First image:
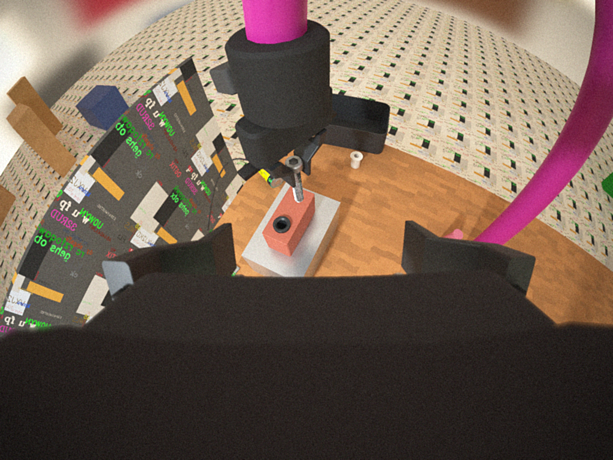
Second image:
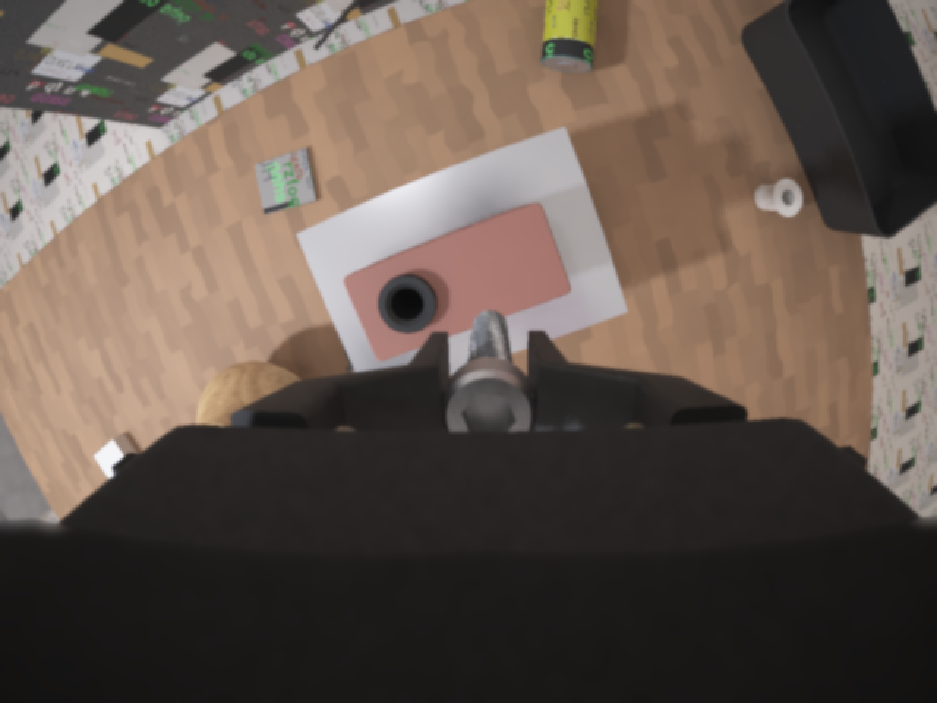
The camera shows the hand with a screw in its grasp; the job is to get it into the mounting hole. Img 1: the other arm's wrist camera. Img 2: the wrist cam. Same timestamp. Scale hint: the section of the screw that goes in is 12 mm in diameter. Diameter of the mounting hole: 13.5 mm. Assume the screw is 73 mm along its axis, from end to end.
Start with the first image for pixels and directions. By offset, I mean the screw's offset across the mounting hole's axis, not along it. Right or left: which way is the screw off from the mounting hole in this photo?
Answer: It's off to the right.
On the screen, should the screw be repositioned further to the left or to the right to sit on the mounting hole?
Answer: It should be repositioned further to the left.
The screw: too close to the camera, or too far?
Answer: Too far
